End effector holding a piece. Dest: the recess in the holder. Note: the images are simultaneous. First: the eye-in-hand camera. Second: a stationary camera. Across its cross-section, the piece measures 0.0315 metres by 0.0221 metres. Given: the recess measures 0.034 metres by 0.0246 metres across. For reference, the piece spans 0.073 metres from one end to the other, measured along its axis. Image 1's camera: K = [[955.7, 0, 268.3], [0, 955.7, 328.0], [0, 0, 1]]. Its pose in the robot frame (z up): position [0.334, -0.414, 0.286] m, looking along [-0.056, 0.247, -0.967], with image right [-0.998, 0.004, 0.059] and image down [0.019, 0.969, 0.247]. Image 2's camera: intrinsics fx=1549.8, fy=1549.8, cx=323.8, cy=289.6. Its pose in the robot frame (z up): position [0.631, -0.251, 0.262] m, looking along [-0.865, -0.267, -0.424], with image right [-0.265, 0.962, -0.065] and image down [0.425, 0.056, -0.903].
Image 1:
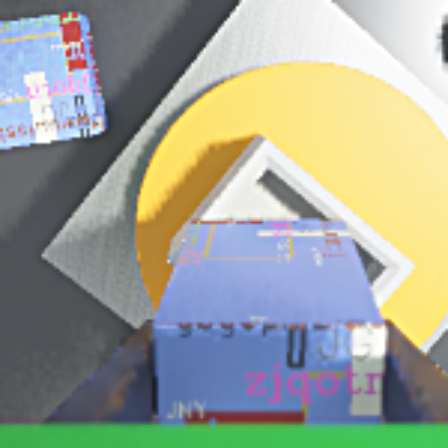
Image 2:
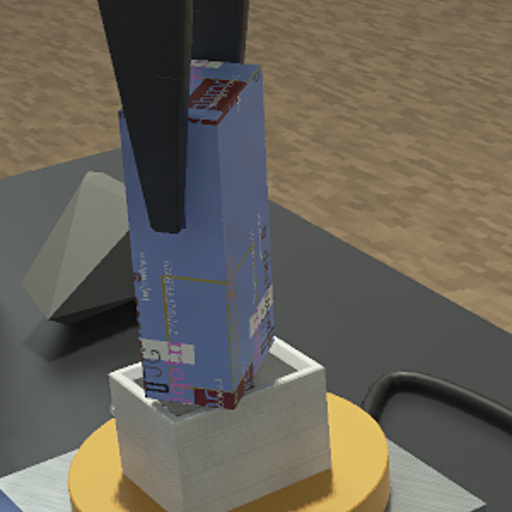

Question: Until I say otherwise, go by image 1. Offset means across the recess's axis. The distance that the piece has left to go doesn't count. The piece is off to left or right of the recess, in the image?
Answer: Left

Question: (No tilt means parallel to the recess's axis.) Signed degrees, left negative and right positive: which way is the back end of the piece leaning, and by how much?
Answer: -3°

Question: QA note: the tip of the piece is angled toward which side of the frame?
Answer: Right

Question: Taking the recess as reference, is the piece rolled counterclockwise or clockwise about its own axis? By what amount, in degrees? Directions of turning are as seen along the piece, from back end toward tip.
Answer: 40 deg counterclockwise

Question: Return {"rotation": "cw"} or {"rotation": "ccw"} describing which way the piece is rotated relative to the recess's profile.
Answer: {"rotation": "ccw"}

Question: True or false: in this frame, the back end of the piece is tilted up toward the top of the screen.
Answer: False

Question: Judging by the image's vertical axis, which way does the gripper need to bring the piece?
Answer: Up

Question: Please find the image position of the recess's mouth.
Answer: x=292, y=263

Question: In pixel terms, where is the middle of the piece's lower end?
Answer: x=268, y=270

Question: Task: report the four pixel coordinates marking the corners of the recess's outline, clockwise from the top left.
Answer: x=268, y=167, x=388, y=269, x=315, y=354, x=194, y=257

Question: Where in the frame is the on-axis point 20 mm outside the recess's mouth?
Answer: x=300, y=282

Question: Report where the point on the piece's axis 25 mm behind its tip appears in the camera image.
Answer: x=268, y=304

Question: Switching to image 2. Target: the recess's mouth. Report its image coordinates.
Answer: x=215, y=369

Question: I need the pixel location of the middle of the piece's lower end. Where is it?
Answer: x=211, y=370

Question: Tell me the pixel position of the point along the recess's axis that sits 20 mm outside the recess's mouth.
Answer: x=207, y=296

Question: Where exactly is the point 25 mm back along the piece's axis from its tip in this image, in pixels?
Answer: x=205, y=279

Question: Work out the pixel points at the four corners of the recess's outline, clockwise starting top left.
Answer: x=131, y=373, x=248, y=331, x=301, y=365, x=180, y=411

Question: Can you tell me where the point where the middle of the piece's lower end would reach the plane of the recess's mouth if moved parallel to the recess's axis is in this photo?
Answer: x=212, y=380

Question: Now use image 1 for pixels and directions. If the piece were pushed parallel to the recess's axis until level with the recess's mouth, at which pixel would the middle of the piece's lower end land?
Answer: x=268, y=268

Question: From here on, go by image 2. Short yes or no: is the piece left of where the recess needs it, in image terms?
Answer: Yes

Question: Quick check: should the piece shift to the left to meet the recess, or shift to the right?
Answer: It should shift to the right.
